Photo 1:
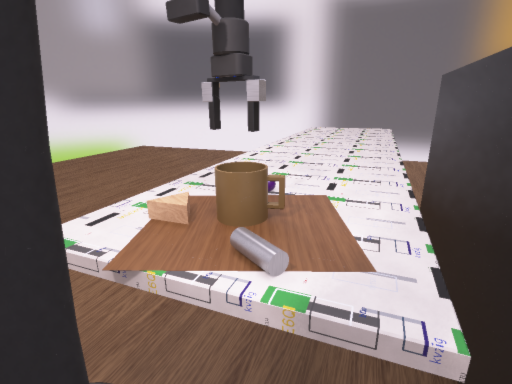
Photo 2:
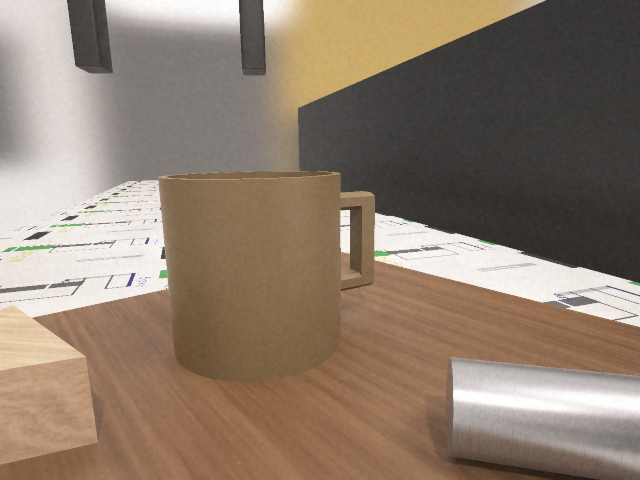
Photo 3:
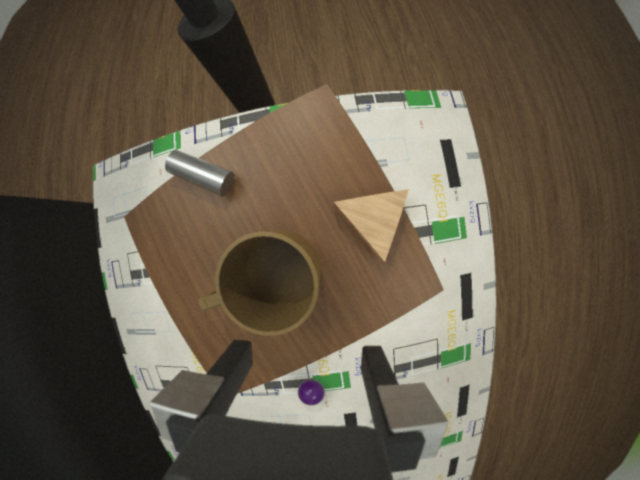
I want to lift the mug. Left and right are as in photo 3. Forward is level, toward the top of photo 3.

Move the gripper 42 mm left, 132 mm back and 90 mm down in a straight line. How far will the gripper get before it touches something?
All the way
